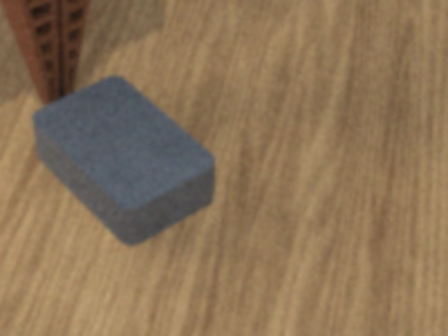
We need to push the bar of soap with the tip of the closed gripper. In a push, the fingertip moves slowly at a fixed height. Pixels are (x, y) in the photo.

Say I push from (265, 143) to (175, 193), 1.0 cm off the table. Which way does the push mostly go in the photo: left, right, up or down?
left

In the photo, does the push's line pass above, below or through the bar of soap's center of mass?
Below it

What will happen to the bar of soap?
It slides, and turns clockwise by about 25° (seen from above).
